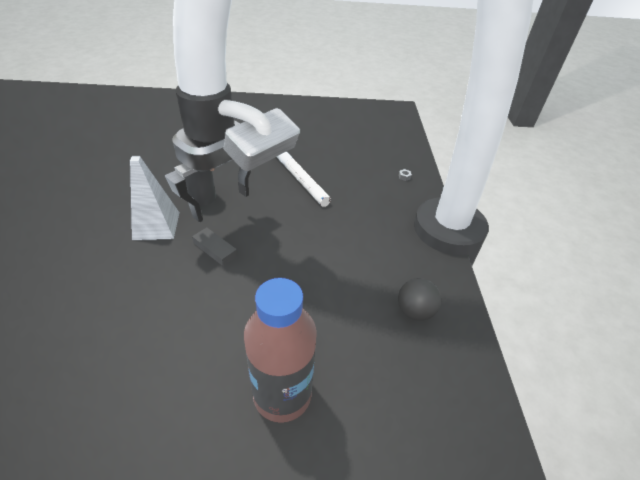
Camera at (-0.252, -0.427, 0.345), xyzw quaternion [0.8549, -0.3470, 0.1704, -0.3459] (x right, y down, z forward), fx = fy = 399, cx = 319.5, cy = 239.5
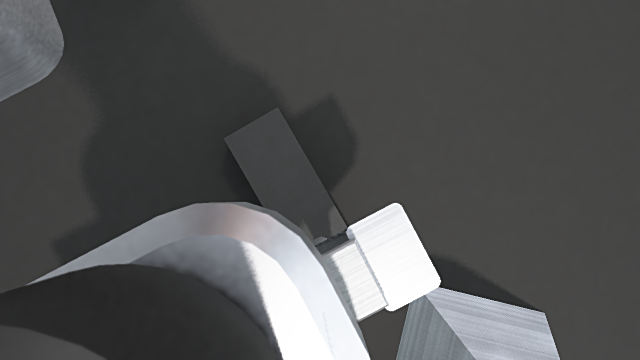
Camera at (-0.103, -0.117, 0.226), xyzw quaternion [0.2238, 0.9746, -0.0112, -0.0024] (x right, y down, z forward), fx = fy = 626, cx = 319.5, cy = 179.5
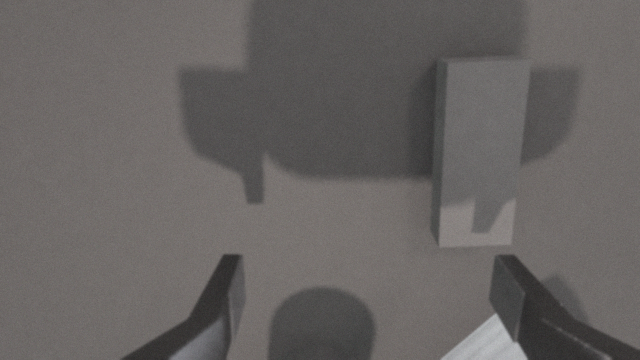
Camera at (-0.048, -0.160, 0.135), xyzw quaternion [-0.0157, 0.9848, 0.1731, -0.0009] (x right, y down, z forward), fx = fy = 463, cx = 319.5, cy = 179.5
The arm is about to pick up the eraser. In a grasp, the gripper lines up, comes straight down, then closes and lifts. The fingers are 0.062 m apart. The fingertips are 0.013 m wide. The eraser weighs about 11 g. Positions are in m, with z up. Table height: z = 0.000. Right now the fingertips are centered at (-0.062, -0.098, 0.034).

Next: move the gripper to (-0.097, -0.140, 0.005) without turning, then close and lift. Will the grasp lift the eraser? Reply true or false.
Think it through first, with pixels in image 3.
Open fingertips: (382, 95) and (605, 95)
Their height above the table: 0.005 m
Way in: clear.
The fingers overlap it by 0.007 m from their tips.
Width at the pads: 0.021 m
Once gripped, the pads press on it head-on.
Weight: about 11 g
Center of mass: (475, 154), 0.017 m horizontally from the middle of where it's gripped
The pads can hold that.
Answer: true

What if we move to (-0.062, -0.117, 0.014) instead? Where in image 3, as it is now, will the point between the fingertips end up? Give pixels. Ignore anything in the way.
(366, 177)

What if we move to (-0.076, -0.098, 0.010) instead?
(408, 236)
